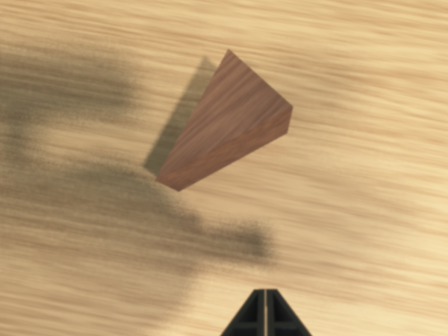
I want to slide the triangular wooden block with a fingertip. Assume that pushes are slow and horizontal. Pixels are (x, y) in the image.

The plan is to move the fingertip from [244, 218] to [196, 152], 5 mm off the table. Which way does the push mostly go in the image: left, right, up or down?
up

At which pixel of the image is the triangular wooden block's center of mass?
[231, 124]

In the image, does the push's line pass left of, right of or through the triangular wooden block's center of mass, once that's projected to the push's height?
Left of it

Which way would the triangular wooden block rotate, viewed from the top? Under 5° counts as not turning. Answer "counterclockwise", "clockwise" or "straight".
clockwise
